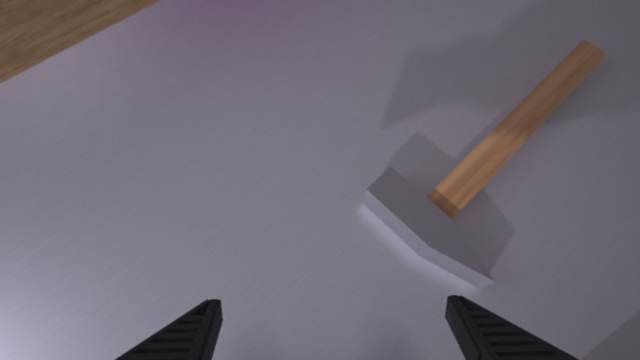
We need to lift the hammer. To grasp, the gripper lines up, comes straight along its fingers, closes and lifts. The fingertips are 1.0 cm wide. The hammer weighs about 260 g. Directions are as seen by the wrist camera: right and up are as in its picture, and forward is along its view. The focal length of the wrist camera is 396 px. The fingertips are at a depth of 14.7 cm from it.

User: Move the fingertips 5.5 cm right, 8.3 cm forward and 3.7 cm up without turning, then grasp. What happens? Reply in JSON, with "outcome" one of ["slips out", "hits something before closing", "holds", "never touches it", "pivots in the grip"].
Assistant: {"outcome": "slips out"}

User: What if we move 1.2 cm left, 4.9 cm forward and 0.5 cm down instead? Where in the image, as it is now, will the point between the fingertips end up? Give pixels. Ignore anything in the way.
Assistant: (307, 286)

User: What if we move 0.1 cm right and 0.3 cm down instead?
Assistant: (338, 316)
